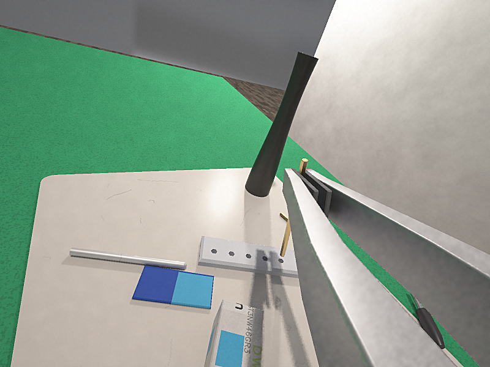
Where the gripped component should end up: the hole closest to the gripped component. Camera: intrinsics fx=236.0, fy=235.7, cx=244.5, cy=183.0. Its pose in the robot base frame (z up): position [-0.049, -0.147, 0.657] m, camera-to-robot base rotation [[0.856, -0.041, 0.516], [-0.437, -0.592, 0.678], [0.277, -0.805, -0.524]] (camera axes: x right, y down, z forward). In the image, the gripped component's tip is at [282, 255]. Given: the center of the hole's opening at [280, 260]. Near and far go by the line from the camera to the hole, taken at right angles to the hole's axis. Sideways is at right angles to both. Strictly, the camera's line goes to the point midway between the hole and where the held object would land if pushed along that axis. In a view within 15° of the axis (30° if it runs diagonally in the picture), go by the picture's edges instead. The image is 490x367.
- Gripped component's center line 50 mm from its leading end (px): [294, 205]
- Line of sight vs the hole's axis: 45°
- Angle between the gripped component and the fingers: 70°
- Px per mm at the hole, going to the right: 1.3
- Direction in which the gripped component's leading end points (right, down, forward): [-0.05, 0.80, 0.60]
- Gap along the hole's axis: 9.9 mm
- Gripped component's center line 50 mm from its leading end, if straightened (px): [310, 203]
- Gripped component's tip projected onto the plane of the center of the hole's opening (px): [277, 263]

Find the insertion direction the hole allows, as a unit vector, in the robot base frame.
[0.00, 0.00, -1.00]

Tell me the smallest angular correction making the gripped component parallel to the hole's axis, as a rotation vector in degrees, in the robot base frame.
[2, 14, 0]

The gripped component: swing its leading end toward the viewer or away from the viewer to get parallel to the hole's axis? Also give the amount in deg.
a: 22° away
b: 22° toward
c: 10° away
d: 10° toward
d

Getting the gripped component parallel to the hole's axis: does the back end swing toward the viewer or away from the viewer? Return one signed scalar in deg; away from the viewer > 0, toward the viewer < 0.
+10

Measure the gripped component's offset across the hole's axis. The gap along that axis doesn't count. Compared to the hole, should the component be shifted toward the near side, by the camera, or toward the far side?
Toward the far side, 4.3 mm.

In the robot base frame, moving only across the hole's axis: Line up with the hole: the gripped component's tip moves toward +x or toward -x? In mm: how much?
+x, 4.2 mm

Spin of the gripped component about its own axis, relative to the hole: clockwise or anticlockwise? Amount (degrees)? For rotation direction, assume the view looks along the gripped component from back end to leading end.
Unclear from this view: somewhere between 55° clockwise and 10° anticlockwise. I'd look again from closer, or from another side.

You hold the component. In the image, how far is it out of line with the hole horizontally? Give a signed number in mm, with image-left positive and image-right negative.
+1.2 mm
